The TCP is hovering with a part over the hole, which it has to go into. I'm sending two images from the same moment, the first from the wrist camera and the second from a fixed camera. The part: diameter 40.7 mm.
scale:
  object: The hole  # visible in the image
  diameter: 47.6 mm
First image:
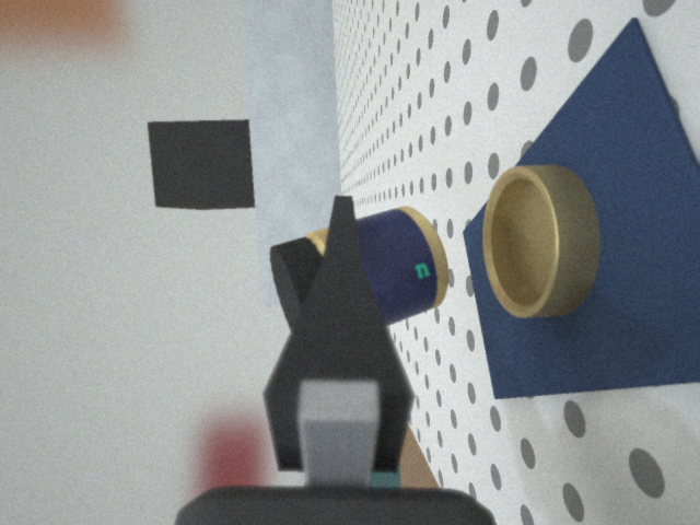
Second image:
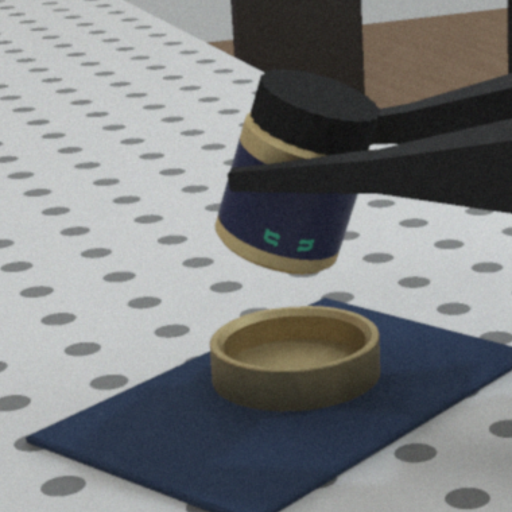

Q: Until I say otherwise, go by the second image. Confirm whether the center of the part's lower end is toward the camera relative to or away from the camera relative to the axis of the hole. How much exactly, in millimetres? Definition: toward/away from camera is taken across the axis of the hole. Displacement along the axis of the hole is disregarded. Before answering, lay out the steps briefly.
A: The second image: leading end at [274, 246], hole at [294, 336]
The first image: leading end at [419, 256], hole at [513, 242]
Let g be the gap along the axis, d the offset away from the second image's camera, and s the offset to the right in the second image
s ≈ -4.7 mm
In the second image it looks 29.4 mm out along the axis: 0.92 g + 0.38 d = 29.4
In the first image it looks 3.2 mm across the axis (down is positive): -0.9 d + 0.44 s = 3.2
Solving: g = 34.4 mm, d = -5.9 mm
Final answer: Toward, 5.9 mm
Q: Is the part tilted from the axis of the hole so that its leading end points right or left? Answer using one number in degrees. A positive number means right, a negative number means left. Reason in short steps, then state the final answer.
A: Leading end at [274, 246]
50 mm back along its center line: [317, 105]
If it were straight, that would be at [265, 94]
The difference has a component of 51.2 px right
At about 3.24 px/mm, that's 51.2 / 3.24 = 15.8 mm
Its tail end leans asin(15.8 / 50) = 18° that way, so its leading end points left
Final answer: -18
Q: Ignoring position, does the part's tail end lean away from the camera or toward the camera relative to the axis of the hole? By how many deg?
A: Toward, 6°
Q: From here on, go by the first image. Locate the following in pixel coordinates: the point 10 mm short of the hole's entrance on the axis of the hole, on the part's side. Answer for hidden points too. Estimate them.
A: [487, 244]
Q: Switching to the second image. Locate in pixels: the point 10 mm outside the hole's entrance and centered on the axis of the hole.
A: [293, 308]
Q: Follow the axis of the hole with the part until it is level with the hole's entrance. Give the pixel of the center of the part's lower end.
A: [280, 344]
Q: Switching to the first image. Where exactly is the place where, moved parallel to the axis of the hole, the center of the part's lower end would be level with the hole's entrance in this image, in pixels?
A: [505, 251]
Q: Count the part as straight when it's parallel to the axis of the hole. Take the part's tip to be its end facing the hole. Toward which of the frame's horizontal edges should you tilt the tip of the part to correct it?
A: Toward the bottom edge
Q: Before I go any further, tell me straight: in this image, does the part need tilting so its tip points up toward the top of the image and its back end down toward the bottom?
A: No
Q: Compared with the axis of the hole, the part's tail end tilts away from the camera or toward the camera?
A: Toward
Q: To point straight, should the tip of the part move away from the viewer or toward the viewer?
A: toward
